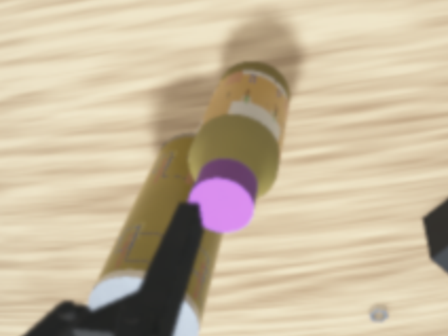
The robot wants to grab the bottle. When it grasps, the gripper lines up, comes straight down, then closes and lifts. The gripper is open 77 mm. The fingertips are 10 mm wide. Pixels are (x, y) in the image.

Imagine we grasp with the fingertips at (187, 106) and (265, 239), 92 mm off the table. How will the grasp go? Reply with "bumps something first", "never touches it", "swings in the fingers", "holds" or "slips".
holds
